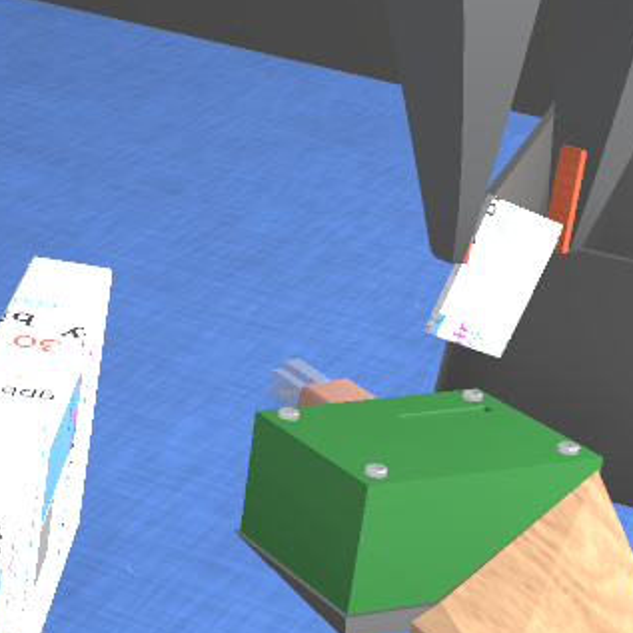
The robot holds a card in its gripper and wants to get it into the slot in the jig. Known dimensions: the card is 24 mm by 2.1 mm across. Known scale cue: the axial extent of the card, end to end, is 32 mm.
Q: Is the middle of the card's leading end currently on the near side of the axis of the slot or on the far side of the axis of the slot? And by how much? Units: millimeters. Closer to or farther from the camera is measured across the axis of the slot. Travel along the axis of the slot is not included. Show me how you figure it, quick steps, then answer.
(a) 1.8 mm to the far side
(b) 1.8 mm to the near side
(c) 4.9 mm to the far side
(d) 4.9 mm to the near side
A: Leading end at (462, 345), slot at (445, 412)
Gap along the axis ≈ 18.0 mm
Pushed straight in, it lands at (448, 420)
Its miss has a component of 6.8 px to the near side
Scale that way ≈ 1.4 px/mm
Offset = 6.8 / 1.4 = 4.9 mm
=> d

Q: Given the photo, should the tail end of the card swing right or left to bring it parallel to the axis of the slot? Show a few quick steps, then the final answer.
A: Leading end at (462, 345)
30 mm back along its center line: (522, 218)
If it were straight, that would be at (486, 212)
The difference has a component of 37.3 px right
At about 4.65 px/mm, that's 37.3 / 4.65 = 8.0 mm
Its tail end leans asin(8.0 / 30) = 15° that way, so its leading end points left
=> left

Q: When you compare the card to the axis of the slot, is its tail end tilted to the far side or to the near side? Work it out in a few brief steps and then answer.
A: If it were straight, the card would be seen about 73° from end-on
It's seen about 86° from end-on
Its tail end leans 86 - 73 = 13° to the far side, so its leading end points to the near side
=> far side
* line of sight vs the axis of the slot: 71 deg
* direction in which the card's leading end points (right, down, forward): [-0.37, 0.87, 0.33]
